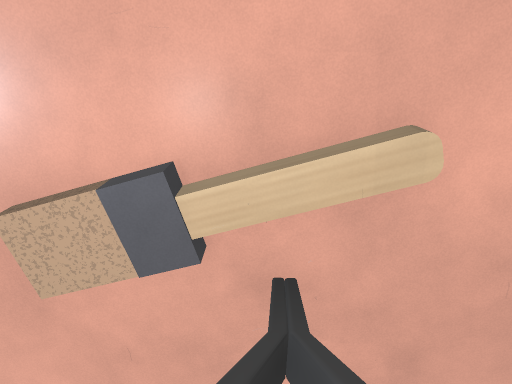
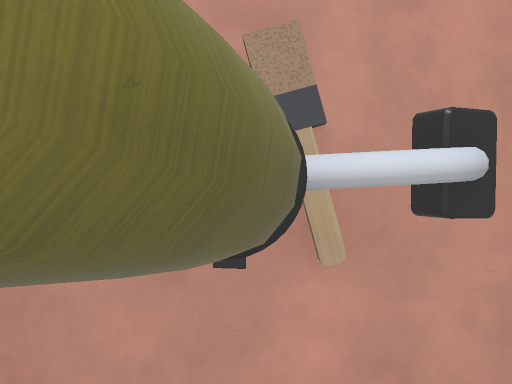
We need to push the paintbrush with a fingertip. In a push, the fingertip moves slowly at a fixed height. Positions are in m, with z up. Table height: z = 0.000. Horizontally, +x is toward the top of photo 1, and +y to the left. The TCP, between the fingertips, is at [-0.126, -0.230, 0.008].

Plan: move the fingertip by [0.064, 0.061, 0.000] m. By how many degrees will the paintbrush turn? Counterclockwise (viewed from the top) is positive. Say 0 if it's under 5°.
27

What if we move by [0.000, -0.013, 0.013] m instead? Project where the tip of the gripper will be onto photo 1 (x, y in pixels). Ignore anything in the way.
[319, 324]
